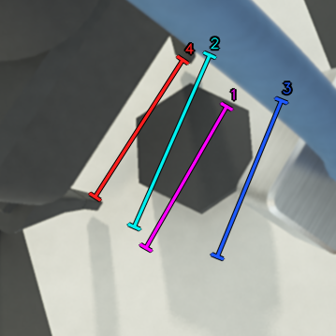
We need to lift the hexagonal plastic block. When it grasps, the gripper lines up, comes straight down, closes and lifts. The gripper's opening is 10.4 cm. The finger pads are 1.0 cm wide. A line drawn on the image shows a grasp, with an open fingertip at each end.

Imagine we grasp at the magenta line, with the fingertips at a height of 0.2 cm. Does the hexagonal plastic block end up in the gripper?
Yes
